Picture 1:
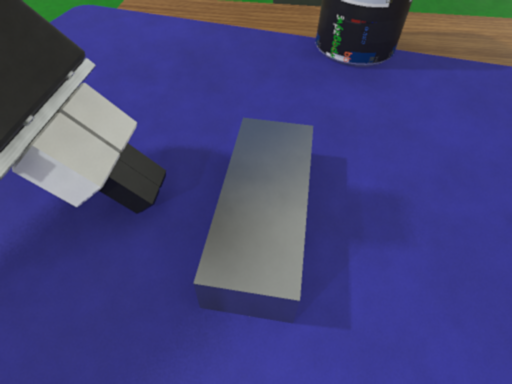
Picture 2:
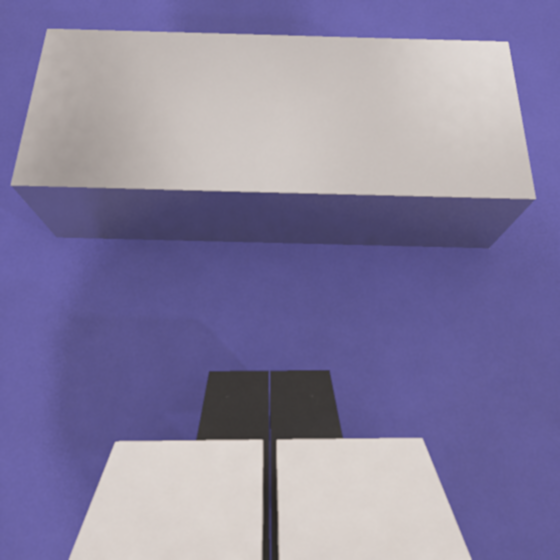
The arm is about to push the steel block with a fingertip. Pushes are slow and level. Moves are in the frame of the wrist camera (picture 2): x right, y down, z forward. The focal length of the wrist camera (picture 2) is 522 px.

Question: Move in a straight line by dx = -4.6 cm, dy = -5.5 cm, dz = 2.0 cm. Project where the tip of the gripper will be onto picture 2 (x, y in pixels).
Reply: (88, 159)

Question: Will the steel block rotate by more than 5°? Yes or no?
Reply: Yes

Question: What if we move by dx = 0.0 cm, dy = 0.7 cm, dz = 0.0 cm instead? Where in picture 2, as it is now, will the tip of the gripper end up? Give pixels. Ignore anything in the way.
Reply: (269, 428)

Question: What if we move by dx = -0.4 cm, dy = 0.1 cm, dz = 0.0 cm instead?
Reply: (252, 399)
